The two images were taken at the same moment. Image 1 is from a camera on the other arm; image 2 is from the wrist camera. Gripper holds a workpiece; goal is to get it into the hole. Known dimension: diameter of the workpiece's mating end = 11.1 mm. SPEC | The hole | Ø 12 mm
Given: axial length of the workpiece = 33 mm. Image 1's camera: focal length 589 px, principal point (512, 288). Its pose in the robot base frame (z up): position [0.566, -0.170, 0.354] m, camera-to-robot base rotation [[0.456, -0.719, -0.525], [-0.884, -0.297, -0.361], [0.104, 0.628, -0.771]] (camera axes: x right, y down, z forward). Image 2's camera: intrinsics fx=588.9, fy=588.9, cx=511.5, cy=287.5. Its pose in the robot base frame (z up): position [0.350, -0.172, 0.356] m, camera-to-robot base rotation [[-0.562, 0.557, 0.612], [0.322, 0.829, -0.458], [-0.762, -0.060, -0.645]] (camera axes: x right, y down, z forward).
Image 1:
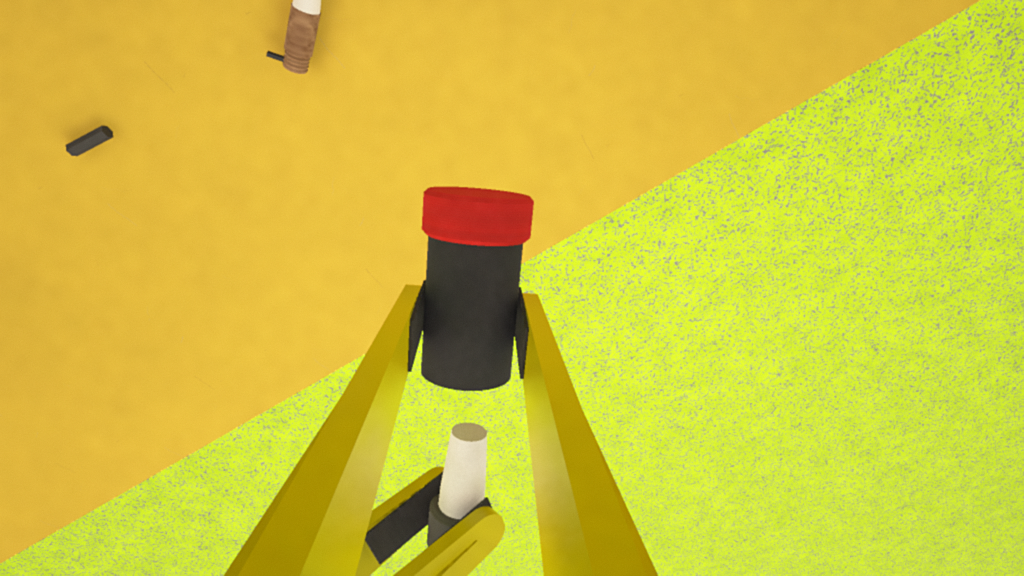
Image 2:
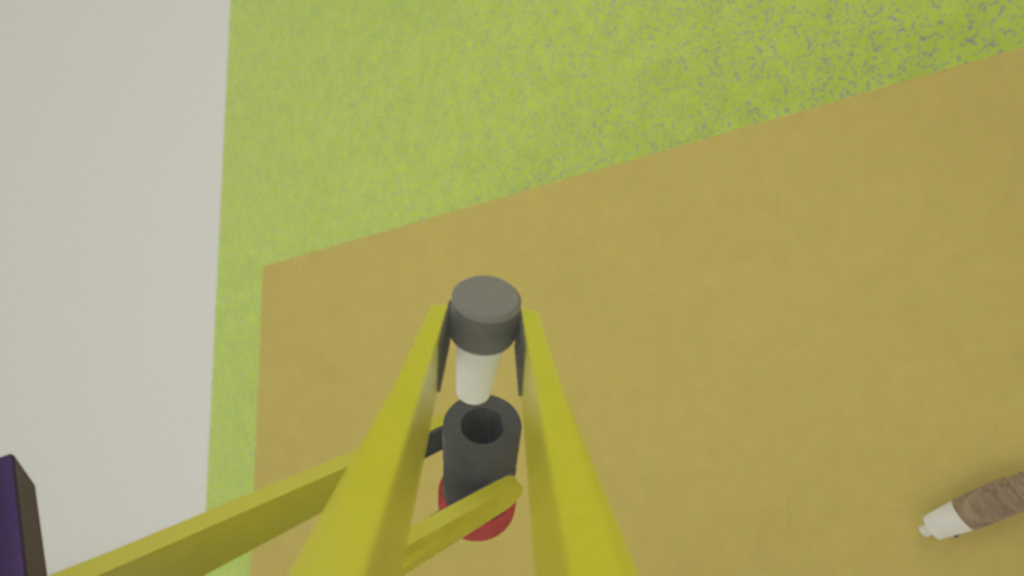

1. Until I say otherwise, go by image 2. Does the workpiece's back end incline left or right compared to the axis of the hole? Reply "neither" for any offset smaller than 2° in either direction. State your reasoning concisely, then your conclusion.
Leading end at (473, 390)
30 mm back along its center line: (485, 304)
If it were straight, that would be at (477, 305)
The difference has a component of 8.3 px right
At about 4.5 px/mm, that's 8.3 / 4.5 = 1.8 mm
Its back end leans asin(1.8 / 30) = 3° that way, so its leading end points left
So: right
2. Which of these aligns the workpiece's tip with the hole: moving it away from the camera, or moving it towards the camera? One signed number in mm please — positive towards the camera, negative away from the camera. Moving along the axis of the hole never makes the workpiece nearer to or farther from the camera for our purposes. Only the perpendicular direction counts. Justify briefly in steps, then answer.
Image 2: leading end at (473, 390), hole at (482, 425)
Image 1: leading end at (469, 431), hole at (466, 372)
Let g be the gap along the axis, d the offset away from image 2's camera, and s the offset to the right in image 2
s ≈ -2.9 mm
In image 2 it looks 8.4 mm out along the axis: 0.58 g + 0.81 d + 0.01 s = 8.4
In image 1 it looks 14.1 mm out along the axis: 0.92 g - 0.22 d - 0.31 s = 14.1
Solving: g = 14.4 mm, d = 0.1 mm
So: 0.1
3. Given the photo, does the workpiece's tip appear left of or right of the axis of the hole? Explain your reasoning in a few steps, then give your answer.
Leading end at (473, 390), hole at (482, 425)
Gap along the axis ≈ 14.3 mm
Pushed straight in, it lands at (471, 424)
Its miss has a component of 10.7 px left
Scale that way ≈ 3.68 px/mm
Offset = 10.7 / 3.68 = 2.9 mm
So: left
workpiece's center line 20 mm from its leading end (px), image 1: (461, 501)
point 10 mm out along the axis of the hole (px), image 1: (463, 410)
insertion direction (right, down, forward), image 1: [0.09, -0.97, -0.24]
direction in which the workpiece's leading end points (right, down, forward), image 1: [0.12, -0.95, -0.29]
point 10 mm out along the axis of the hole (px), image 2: (484, 402)
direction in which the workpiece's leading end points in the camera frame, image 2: [-0.14, 0.75, 0.65]
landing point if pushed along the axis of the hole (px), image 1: (473, 376)
